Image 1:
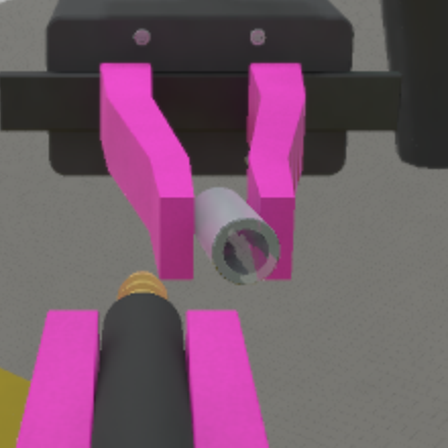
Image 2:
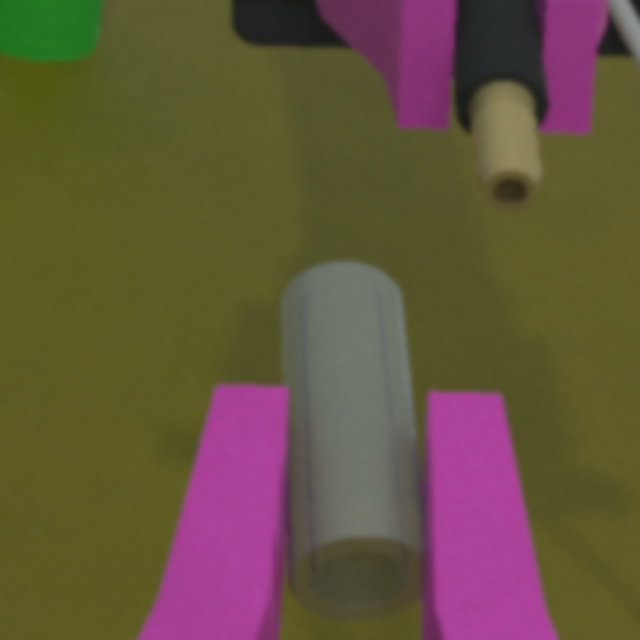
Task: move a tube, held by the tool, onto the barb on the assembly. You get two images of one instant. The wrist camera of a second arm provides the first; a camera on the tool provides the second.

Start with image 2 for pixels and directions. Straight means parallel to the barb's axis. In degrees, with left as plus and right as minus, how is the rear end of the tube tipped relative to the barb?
-4°

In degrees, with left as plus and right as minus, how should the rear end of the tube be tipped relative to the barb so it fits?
+4°

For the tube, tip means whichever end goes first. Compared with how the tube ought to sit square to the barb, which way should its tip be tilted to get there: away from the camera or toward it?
Away from the camera

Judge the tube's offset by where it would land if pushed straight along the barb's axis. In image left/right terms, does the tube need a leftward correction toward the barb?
No

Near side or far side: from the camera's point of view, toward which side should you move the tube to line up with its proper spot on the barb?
Far side
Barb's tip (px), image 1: (142, 289)
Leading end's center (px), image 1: (246, 251)
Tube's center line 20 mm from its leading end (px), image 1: (229, 230)
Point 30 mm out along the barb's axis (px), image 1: (142, 238)
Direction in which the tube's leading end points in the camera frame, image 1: [0.08, 0.17, -0.98]
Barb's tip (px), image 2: (509, 192)
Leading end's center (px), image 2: (341, 303)
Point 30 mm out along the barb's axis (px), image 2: (526, 367)
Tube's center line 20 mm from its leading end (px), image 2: (351, 449)
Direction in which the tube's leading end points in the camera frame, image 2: [-0.05, -0.67, 0.74]
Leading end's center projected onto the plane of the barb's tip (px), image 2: (346, 186)
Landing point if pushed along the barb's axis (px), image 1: (258, 289)

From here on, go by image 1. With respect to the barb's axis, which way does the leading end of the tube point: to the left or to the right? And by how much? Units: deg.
5° right

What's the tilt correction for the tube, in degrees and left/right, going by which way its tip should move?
5° left
